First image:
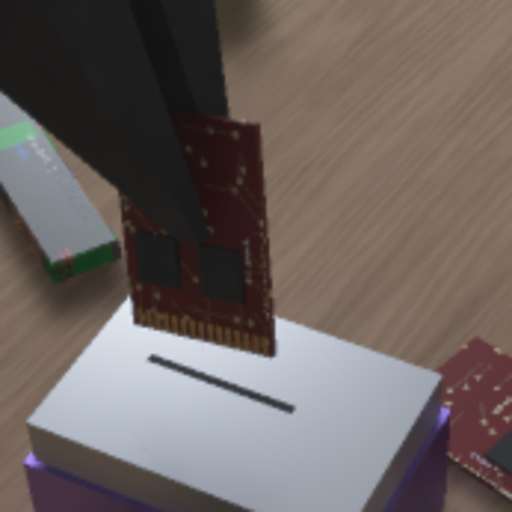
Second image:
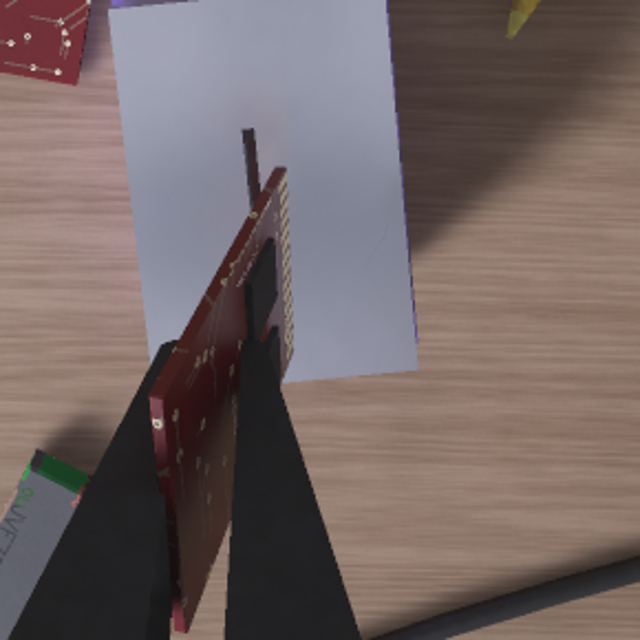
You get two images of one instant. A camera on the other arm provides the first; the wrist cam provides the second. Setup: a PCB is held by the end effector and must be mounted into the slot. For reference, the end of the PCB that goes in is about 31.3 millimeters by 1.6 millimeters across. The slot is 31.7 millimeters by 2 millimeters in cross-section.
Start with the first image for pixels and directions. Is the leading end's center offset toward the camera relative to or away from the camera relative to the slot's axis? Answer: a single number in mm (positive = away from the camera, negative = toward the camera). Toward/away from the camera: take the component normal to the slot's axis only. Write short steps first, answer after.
The first image: leading end at (203, 340), slot at (220, 383)
The second image: leading end at (285, 260), slot at (257, 222)
Let g be the gap along the axis, d the offset away from the first image's camera, and s the offset to the right in the first image
s ≈ -2.4 mm
In the first image it looks 8.1 mm out along the axis: 0.67 g + 0.74 d = 8.1
In the second image it looks 4.4 mm across the axis (right is positive): -0.73 d - 0.69 s = 4.4
Solving: g = 16.2 mm, d = -3.8 mm
=> -3.8

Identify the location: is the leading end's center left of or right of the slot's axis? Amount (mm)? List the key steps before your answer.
Leading end at (203, 340), slot at (220, 383)
Gap along the axis ≈ 16.3 mm
Pushed straight in, it lands at (209, 399)
Its miss has a component of 12.5 px left
Scale that way ≈ 5.29 px/mm
Offset = 12.5 / 5.29 = 2.4 mm
=> left, 2.4 mm

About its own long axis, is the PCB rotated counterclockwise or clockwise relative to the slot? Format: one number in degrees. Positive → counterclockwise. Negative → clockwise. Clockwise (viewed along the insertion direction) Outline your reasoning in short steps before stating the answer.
Across its leading end, its midline runs from (136, 323) to (274, 357)
Matched to the slot, that would run from (131, 326) to (278, 354)
So it's rolled about 5° clockwise
=> -5

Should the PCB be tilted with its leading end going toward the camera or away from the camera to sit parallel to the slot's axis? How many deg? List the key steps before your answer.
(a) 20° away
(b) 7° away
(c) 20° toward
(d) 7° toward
If it were straight, the PCB would be seen about 44° from end-on
It's seen about 64° from end-on
Its rear end leans 64 - 44 = 20° away from the camera, so its leading end points toward the camera
=> a
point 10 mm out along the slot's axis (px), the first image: (217, 347)
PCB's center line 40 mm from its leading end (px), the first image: (184, 131)
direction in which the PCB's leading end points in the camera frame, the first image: [0.04, 0.91, 0.41]
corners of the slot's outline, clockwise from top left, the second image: (241, 129), (254, 128), (273, 314), (261, 315)
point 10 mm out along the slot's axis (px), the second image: (255, 247)
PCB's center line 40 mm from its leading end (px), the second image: (181, 492)
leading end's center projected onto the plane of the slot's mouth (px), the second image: (285, 219)

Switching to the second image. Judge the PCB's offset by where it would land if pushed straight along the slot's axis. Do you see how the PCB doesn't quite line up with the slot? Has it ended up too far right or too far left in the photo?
It's ended up too far right.

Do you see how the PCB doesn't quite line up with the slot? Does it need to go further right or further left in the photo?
It needs to go further left.
